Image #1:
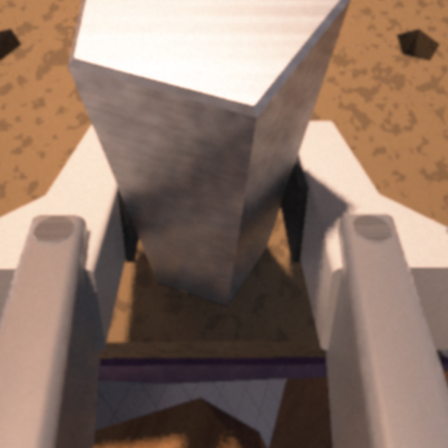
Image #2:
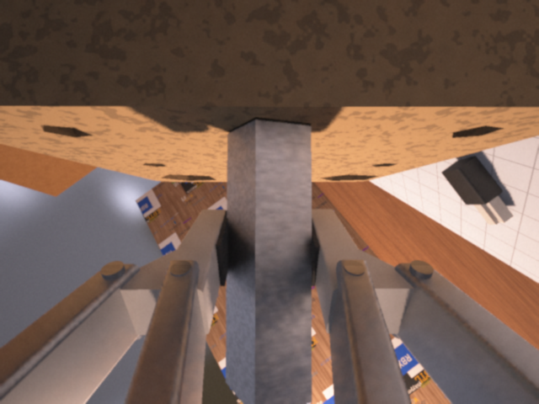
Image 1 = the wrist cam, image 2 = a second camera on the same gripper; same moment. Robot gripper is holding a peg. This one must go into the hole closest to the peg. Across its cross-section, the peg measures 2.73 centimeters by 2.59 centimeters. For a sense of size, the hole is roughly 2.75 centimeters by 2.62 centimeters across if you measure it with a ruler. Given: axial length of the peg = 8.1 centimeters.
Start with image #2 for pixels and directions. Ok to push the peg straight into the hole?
Yes. It's lined up and straight, so push it straight in.
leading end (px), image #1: (208, 246)
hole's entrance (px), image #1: (208, 246)
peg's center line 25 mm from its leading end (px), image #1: (207, 208)
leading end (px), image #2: (271, 132)
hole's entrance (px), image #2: (271, 132)
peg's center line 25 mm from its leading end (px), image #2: (271, 209)
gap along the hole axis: 0.2 mm
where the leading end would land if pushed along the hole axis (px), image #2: (271, 131)
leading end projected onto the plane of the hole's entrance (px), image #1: (208, 246)
